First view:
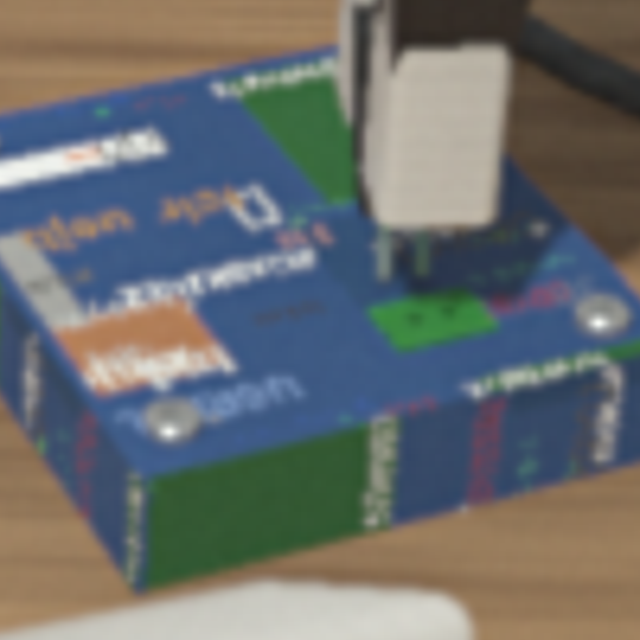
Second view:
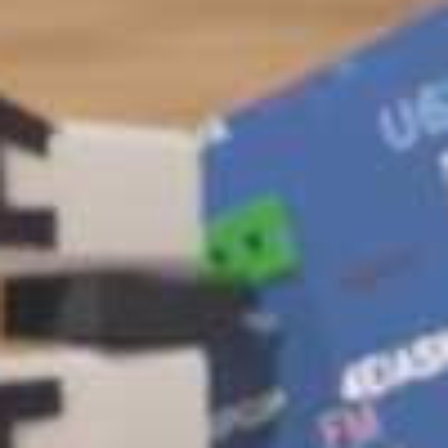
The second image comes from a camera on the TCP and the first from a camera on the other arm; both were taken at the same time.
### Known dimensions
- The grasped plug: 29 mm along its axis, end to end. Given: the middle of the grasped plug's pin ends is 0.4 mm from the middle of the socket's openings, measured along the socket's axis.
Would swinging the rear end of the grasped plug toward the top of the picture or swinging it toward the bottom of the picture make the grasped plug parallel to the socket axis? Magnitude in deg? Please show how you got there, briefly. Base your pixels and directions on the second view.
Tip at (253, 323)
20 mm back along its center line: (118, 311)
If it were straight, that would be at (98, 330)
The difference has a component of 19.1 px toward the top of the picture
At about 14.05 px/mm, that's 19.1 / 14.05 = 1.4 mm
Its rear end leans asin(1.4 / 20) = 4° that way, so its tip points toward the bottom of the picture
Final answer: down, 4°
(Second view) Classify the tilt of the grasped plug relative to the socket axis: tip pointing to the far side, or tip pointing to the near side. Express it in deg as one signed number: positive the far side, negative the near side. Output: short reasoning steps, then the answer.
Tip at (253, 323)
20 mm back along its center line: (118, 311)
If it were straight, that would be at (98, 330)
The difference has a component of 19.3 px to the near side
At about 11.04 px/mm, that's 19.3 / 11.04 = 1.7 mm
Its rear end leans asin(1.7 / 20) = 5° that way, so its tip points to the far side
Final answer: 5
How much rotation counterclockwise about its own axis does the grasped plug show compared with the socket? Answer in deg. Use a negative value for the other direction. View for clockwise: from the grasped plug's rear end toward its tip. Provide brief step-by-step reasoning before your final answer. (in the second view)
Across its tip, its midline runs from (253, 316) to (253, 329)
Matched to the socket, that would run from (251, 316) to (255, 329)
So it's rolled about 18° clockwise
Final answer: -18
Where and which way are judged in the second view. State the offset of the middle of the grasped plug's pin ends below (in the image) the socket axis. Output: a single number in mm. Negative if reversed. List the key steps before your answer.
Tip at (253, 323), socket at (234, 251)
Gap along the axis ≈ 0.4 mm
Pushed straight in, it lands at (256, 322)
Its miss has a component of 71.5 px toward the bottom of the picture
Scale that way ≈ 12.39 px/mm
Offset = 71.5 / 12.39 = 5.8 mm
Final answer: 5.8
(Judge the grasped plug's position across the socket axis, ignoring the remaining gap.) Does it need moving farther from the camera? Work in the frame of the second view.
Yes.
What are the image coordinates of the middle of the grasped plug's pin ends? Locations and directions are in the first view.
(402, 273)
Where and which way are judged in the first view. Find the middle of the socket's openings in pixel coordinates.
(433, 313)
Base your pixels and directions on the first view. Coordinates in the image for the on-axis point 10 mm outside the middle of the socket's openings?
(442, 220)
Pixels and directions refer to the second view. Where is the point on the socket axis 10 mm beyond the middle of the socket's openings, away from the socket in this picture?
(160, 251)
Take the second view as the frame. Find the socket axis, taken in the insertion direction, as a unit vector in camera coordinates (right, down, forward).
[0.63, -0.03, 0.78]
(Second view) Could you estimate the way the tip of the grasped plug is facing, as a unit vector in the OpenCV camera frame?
[0.56, 0.04, 0.83]
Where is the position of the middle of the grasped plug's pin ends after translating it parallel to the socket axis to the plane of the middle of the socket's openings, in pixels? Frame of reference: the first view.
(401, 276)
